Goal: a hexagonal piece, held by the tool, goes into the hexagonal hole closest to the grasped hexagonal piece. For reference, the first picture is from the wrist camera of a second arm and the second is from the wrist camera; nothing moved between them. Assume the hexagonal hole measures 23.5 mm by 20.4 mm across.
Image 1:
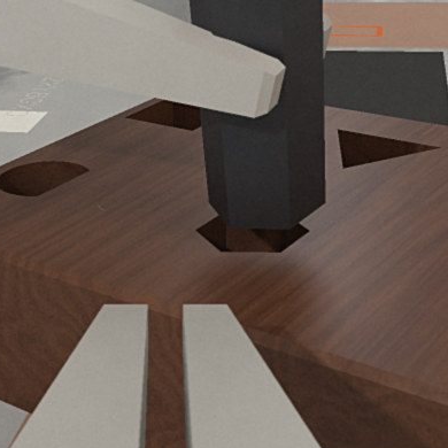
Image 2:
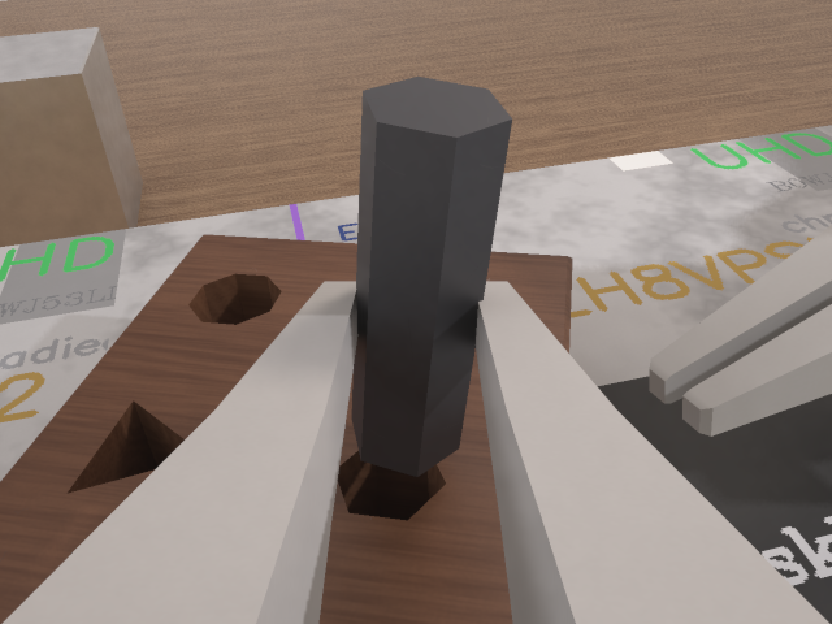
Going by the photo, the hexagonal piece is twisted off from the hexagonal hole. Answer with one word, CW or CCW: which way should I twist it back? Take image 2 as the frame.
CCW
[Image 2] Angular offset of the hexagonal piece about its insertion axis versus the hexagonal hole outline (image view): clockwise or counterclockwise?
clockwise
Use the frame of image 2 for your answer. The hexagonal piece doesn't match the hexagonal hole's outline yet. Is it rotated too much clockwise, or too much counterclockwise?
It's rotated too much clockwise.
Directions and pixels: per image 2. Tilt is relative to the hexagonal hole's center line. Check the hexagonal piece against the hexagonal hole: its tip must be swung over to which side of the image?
Right
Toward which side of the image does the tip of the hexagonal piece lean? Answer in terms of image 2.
Left
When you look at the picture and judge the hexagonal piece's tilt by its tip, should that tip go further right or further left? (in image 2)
The tip should go further right.
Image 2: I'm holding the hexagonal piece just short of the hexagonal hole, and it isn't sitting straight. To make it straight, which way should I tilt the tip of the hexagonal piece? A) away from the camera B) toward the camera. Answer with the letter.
B
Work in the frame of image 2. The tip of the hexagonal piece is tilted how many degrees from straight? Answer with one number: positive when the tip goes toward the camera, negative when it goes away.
-2°
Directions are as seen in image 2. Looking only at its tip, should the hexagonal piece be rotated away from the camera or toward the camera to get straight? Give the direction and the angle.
Toward the camera, 2°
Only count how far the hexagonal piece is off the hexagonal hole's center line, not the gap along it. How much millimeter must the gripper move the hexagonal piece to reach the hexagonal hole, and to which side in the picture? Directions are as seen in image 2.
3.8 mm to the left
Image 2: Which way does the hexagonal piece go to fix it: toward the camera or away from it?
Toward the camera, 3.9 mm.
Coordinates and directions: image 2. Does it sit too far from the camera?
Yes.
